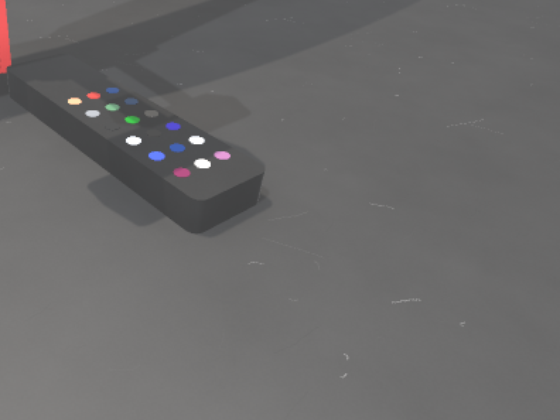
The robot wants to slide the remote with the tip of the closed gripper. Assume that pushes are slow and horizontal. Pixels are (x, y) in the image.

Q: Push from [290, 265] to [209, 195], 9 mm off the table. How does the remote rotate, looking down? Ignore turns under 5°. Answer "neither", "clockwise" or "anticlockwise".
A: neither
